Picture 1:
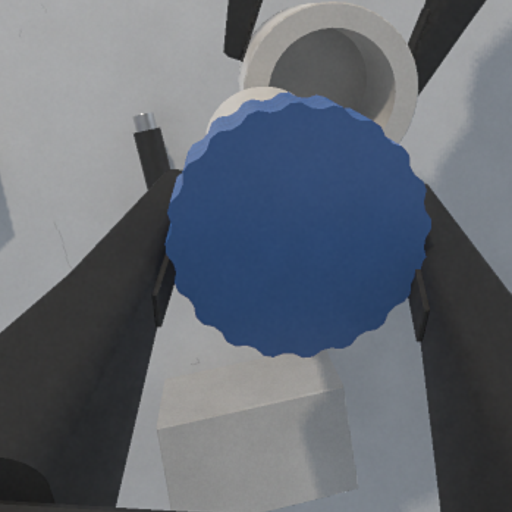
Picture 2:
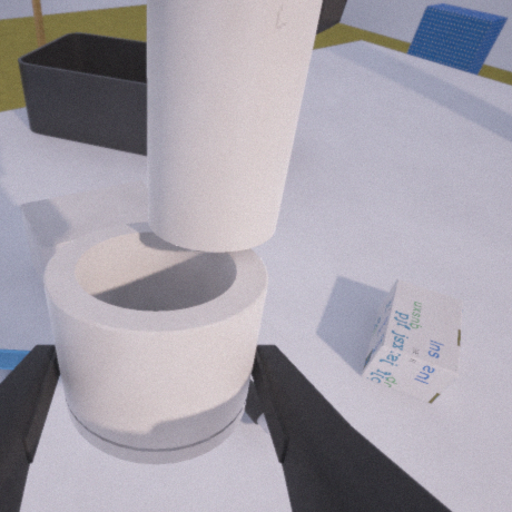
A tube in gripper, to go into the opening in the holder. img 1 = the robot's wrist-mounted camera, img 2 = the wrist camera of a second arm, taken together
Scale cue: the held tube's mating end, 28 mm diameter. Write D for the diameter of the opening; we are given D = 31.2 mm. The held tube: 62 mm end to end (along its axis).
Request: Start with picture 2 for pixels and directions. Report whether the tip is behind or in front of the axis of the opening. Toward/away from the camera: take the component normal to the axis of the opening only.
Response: behind
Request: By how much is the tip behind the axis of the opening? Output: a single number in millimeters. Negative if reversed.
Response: 17.3
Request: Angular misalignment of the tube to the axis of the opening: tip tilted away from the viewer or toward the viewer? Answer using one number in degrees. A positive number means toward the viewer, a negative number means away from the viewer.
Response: -2
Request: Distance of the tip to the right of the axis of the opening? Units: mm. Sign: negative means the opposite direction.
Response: 11.0
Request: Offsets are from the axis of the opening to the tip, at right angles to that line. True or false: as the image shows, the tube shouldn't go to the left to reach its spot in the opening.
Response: False
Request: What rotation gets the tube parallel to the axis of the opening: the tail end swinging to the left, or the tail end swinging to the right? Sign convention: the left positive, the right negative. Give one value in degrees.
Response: 1
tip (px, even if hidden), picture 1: (263, 144)
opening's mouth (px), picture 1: (332, 94)
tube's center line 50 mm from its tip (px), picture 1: (290, 208)
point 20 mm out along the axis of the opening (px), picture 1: (351, 108)
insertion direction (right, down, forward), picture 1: [-0.13, -0.24, 0.96]
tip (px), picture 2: (210, 225)
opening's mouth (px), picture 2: (155, 265)
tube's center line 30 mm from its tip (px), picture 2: (226, 67)
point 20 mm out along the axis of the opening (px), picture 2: (155, 157)
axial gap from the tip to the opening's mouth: 1.2 mm
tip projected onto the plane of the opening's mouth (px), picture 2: (210, 230)
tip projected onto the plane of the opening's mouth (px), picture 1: (263, 143)
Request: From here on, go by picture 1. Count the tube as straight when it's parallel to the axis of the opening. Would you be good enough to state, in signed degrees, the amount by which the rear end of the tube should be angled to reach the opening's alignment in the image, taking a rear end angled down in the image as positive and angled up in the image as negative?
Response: +2°
